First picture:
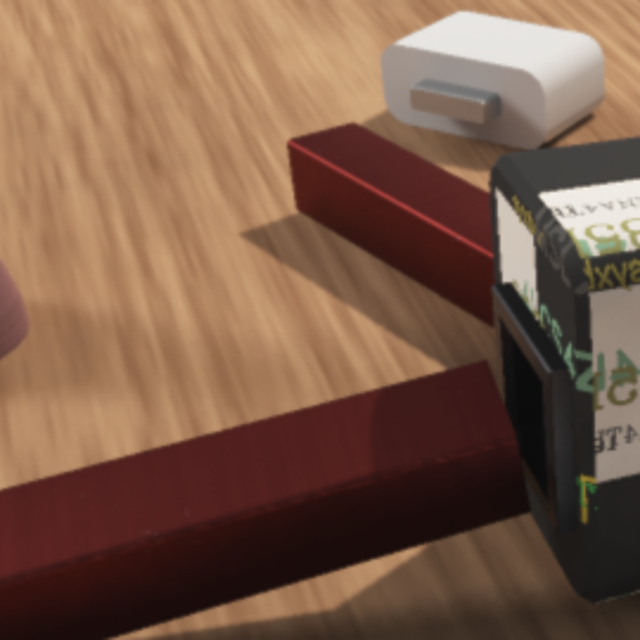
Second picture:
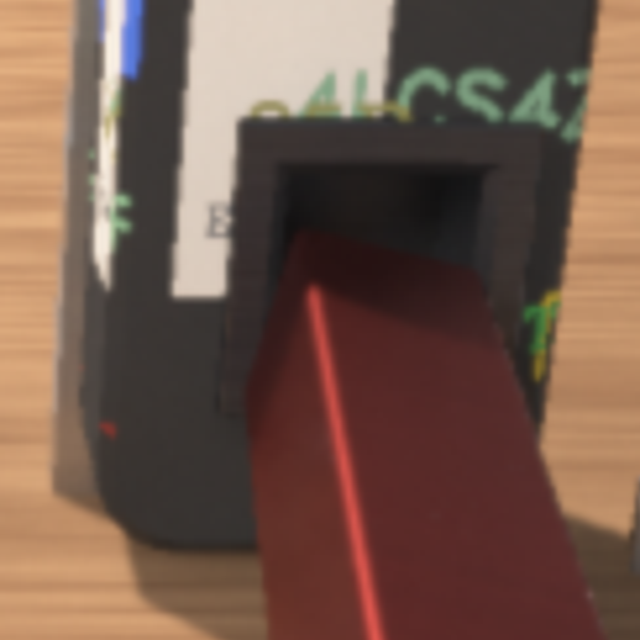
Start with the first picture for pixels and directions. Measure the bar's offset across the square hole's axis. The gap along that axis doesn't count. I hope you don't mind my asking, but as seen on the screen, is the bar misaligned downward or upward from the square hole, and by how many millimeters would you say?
Downward, 4 mm

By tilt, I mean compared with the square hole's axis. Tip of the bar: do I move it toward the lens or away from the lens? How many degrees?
Away from the lens, 8°

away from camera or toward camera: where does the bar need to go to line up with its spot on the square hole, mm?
toward camera, 5 mm

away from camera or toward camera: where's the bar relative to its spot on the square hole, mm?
away from camera, 5 mm

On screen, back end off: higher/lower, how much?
Lower, 4°
